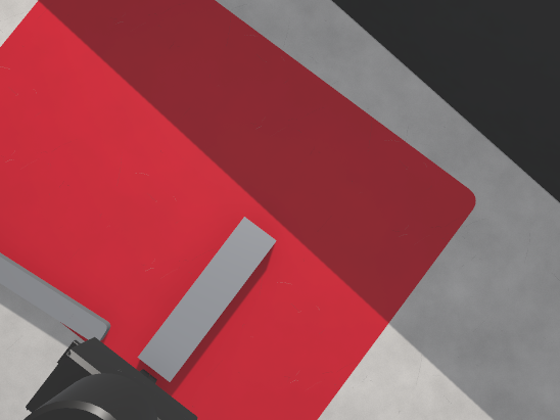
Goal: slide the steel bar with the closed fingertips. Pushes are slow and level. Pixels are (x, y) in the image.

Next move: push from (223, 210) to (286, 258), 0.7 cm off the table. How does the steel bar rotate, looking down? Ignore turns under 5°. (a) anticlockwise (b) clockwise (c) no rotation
b

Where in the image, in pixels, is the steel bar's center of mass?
(208, 297)

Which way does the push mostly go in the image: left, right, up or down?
right
